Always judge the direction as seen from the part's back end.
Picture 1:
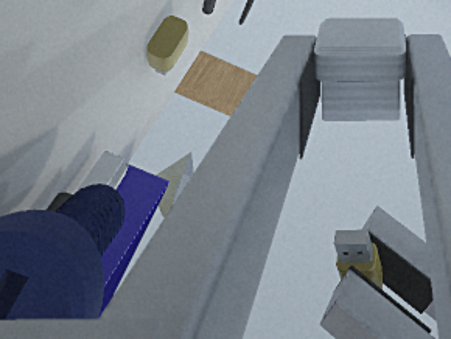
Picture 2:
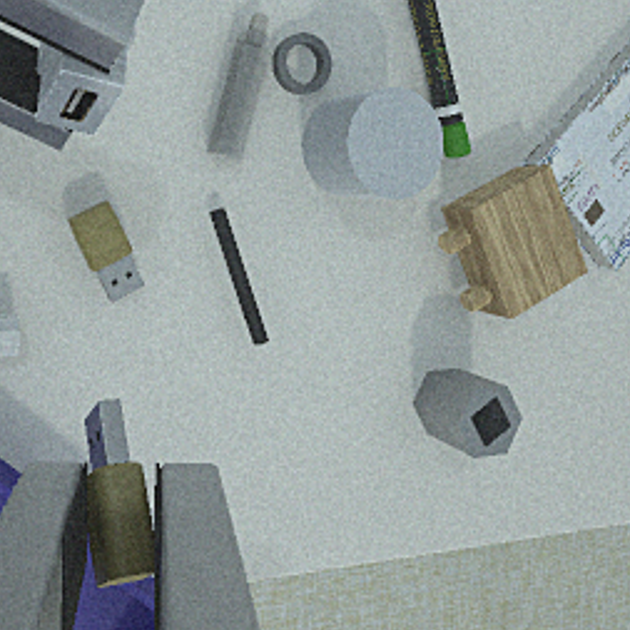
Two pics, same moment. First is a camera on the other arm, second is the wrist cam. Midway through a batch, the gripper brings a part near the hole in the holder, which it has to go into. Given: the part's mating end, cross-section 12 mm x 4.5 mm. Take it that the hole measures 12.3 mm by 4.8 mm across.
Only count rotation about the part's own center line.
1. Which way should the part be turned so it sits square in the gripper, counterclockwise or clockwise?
Counterclockwise
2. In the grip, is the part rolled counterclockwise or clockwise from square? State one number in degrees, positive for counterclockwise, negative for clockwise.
-17
